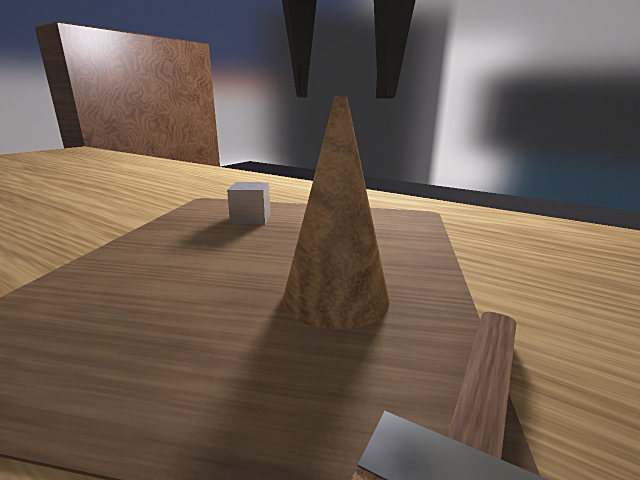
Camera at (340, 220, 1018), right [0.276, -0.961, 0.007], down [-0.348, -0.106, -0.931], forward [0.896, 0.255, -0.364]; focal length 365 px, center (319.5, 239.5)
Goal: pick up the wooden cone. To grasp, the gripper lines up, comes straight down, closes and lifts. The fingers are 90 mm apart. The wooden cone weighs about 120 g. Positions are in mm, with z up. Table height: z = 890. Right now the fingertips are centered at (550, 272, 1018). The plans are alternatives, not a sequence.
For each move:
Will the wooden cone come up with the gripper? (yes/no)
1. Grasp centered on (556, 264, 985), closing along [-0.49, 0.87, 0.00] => yes
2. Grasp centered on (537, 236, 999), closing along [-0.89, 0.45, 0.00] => no
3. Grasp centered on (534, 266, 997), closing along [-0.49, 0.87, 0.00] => no
